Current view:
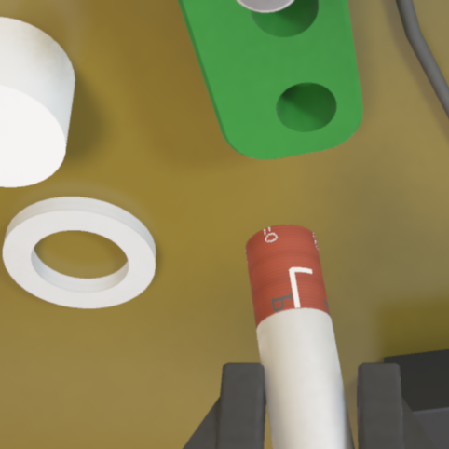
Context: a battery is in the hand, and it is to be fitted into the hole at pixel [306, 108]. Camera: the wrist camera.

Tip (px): (280, 242)
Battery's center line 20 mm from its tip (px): (300, 366)
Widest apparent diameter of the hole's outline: 61 px
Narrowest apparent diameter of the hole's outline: 49 px
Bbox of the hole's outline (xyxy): [276, 82, 336, 132]
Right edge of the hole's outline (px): (336, 105)
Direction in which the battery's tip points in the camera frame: [-0.16, -0.89, 0.43]
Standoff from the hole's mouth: 51.4 mm
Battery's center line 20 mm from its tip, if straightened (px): (289, 354)
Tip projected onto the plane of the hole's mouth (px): (264, 36)
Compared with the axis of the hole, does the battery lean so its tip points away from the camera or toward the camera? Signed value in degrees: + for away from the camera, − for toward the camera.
-11
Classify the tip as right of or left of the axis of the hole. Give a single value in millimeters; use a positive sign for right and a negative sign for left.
-6.6
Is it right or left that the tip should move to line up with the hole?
Right
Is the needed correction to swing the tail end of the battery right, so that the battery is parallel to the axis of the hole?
No
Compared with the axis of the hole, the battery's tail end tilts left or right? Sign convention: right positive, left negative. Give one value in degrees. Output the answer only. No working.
4
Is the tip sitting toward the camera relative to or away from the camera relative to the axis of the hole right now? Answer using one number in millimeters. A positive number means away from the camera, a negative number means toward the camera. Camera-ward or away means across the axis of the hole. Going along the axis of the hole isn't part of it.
-17.1
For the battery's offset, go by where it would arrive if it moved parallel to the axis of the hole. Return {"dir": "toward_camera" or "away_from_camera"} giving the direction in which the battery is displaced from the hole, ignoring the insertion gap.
{"dir": "toward_camera"}
